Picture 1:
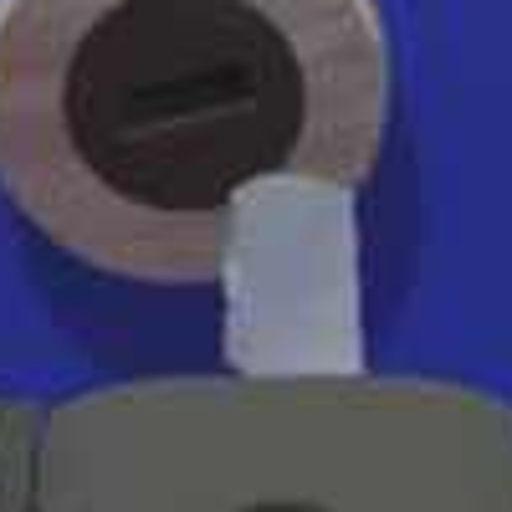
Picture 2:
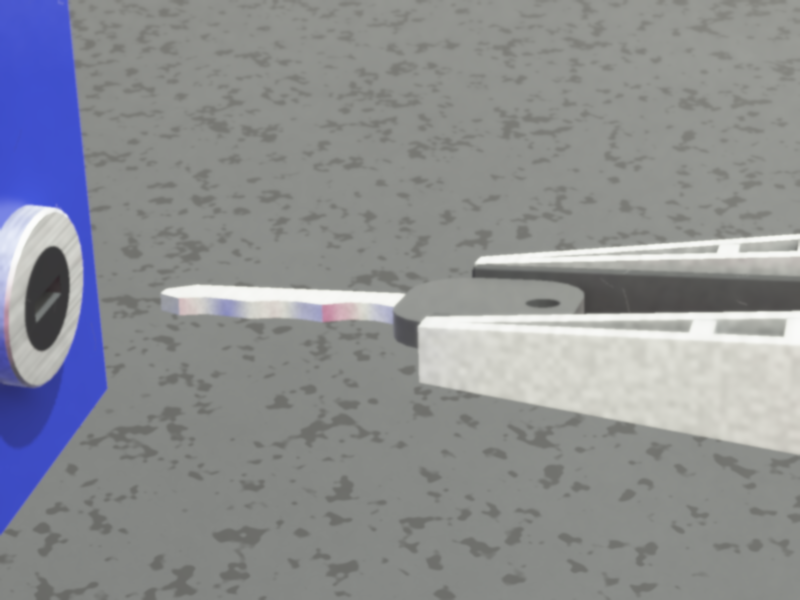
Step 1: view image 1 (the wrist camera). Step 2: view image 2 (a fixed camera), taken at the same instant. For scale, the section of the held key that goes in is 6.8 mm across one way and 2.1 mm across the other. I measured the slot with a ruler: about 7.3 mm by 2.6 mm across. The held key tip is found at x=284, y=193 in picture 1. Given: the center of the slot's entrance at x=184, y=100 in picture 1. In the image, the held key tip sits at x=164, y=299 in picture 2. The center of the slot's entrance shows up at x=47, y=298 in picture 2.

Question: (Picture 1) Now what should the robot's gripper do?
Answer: Tilt the held key's tail end 5 deg away from the viewer, pivoting on its tip. Twist it 14 deg anticlockwise, as seen from its tail end. Move the held key 0.0049 m to the left. Then guide it straight in.
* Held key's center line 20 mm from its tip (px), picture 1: x=284, y=332
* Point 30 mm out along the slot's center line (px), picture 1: x=186, y=343
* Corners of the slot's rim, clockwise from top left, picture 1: x=110, y=94, x=245, y=60, x=257, y=106, x=123, y=139
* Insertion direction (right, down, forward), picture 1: [-0.01, -0.42, 0.91]
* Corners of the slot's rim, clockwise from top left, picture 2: x=58, y=274, x=61, y=293, x=36, y=323, x=33, y=303
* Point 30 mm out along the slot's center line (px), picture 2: x=287, y=329
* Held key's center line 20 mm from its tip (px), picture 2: x=322, y=306
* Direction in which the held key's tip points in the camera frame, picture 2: [-0.97, -0.04, 0.25]
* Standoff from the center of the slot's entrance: 0.0129 m
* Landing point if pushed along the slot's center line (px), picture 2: x=64, y=287
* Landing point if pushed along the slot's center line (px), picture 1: x=278, y=96
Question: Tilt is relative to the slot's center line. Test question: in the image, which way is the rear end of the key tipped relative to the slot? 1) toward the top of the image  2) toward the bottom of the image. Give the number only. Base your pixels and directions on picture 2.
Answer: 1
